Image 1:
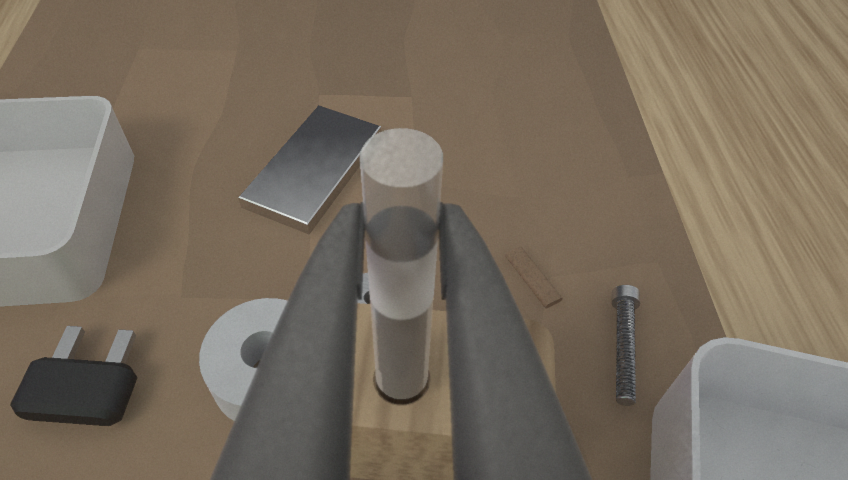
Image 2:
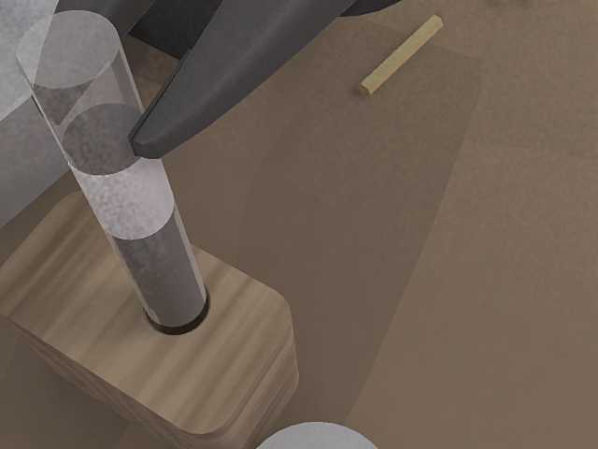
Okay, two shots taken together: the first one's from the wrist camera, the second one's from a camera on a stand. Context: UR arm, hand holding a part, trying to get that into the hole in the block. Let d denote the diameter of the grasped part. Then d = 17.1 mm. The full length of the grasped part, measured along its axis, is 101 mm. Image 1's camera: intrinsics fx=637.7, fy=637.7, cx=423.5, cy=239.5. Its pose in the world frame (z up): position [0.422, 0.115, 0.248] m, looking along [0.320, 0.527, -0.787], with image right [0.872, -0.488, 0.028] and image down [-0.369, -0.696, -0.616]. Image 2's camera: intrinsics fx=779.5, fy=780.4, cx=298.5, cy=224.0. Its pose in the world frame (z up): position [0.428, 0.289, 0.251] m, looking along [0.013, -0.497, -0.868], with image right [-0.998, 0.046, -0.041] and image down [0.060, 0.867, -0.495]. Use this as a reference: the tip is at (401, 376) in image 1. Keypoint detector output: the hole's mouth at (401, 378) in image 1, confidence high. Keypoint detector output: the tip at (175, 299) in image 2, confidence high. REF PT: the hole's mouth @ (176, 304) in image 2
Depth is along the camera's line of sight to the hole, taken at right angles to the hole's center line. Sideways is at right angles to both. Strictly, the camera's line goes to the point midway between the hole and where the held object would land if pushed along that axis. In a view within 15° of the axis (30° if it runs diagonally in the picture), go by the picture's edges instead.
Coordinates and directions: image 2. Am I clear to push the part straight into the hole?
Yes. It's lined up and straight, so slide it straight in.
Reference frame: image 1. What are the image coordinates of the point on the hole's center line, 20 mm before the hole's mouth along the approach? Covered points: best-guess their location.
(401, 349)
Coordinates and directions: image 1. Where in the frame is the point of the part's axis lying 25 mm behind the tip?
(401, 338)
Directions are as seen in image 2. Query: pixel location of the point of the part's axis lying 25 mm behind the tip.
(157, 258)
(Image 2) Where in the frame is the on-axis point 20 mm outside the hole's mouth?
(163, 272)
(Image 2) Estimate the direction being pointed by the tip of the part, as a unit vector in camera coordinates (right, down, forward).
[0.04, 0.50, 0.87]
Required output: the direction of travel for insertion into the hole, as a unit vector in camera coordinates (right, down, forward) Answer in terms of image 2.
[0.04, 0.50, 0.87]
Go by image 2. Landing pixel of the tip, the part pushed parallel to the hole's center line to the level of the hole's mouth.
(177, 303)
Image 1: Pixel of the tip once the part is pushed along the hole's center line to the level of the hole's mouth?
(401, 379)
